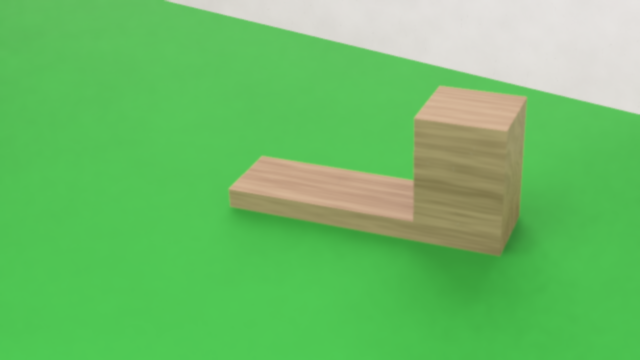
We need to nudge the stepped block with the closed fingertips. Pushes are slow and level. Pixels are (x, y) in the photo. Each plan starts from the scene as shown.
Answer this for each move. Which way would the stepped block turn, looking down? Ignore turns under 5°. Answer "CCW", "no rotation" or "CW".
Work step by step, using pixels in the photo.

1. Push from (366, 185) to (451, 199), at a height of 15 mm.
Center of mass: (430, 177)
The line of the push goes through the center of mass.
That leaves almost no lever to turn it.
Answer: no rotation

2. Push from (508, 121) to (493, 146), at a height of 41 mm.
Center of mass: (430, 177)
Looking along the push, its line passes 28 mm left of the center of mass.
Pushing on the left turns it clockwise.
Answer: CW
